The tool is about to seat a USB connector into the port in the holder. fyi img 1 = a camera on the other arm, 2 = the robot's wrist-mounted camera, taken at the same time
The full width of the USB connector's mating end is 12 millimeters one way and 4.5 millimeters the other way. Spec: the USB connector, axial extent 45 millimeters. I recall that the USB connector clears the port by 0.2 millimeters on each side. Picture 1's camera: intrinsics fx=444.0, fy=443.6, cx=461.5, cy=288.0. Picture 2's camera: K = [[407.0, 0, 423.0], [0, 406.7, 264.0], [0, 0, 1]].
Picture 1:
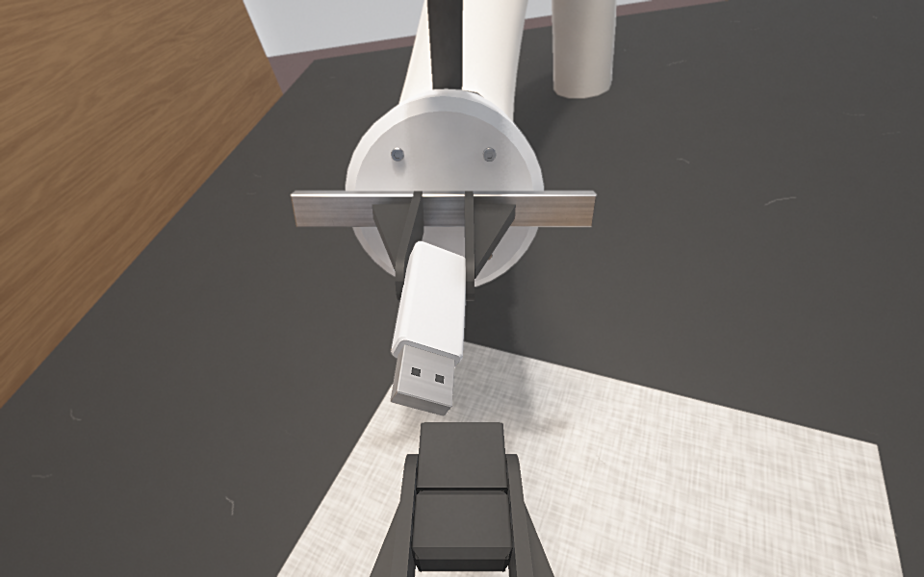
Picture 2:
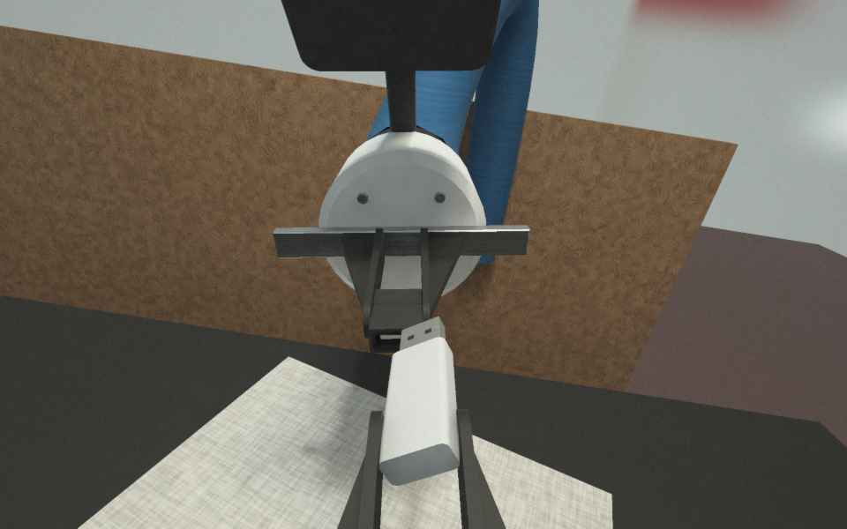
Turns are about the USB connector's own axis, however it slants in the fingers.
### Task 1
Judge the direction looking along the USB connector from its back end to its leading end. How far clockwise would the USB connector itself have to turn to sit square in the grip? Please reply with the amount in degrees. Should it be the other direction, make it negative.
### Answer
25
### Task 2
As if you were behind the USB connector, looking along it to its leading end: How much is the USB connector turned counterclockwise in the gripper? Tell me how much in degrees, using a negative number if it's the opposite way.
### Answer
25
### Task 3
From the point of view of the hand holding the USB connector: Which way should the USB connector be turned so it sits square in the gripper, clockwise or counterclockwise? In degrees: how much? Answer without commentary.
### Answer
25° clockwise
